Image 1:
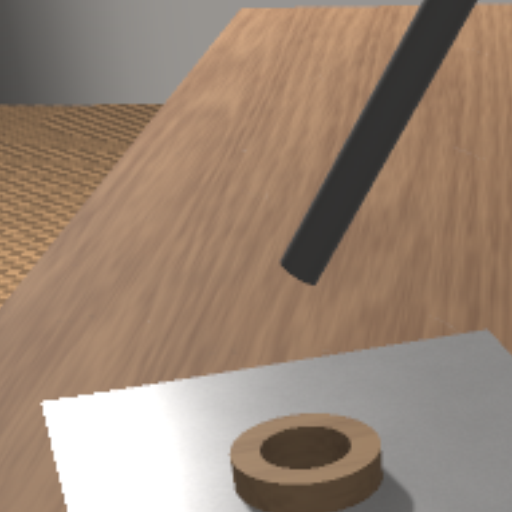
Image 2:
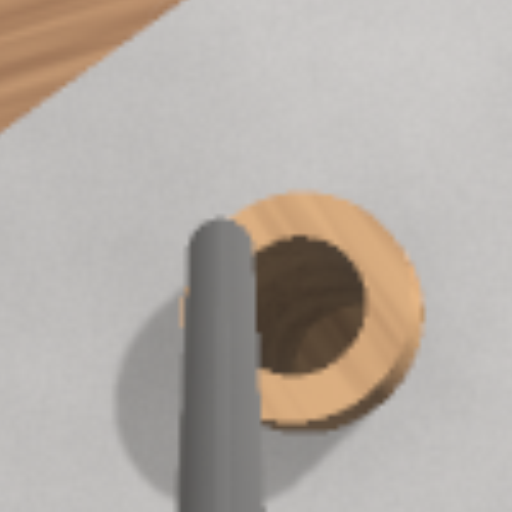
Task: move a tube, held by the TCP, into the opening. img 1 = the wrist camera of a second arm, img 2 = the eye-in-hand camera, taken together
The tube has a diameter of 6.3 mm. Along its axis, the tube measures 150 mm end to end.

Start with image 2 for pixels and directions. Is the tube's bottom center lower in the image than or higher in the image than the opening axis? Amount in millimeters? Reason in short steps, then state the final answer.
Bottom at (220, 250), opening at (296, 305)
Gap along the axis ≈ 29.3 mm
Pushed straight in, it lands at (294, 323)
Its miss has a component of 17.9 px down in the image
Scale that way ≈ 9.22 px/mm
Offset = 17.9 / 9.22 = 1.9 mm
=> 1.9 mm lower

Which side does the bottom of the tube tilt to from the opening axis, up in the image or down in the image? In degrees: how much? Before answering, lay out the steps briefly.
Bottom at (220, 250)
50 mm back along its center line: (220, 424)
If it were straight, that would be at (52, 81)
The difference has a component of 323.4 px down in the image
At about 12.42 px/mm, that's 323.4 / 12.42 = 26.0 mm
Its upper end leans asin(26.0 / 50) = 31° that way, so its bottom points up in the image
=> 31° up

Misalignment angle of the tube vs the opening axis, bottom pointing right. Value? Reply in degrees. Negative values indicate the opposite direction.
-13

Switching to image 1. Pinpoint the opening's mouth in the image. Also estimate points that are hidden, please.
(305, 447)

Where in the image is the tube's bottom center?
(298, 272)

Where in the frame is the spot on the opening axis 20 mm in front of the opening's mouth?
(292, 330)

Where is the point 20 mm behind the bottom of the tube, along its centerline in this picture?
(365, 152)

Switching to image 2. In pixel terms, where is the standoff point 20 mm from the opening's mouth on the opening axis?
(247, 256)

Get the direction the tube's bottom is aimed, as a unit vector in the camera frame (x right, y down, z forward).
[0.00, -0.26, 0.97]

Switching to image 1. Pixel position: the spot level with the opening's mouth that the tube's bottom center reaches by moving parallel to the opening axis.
(316, 448)
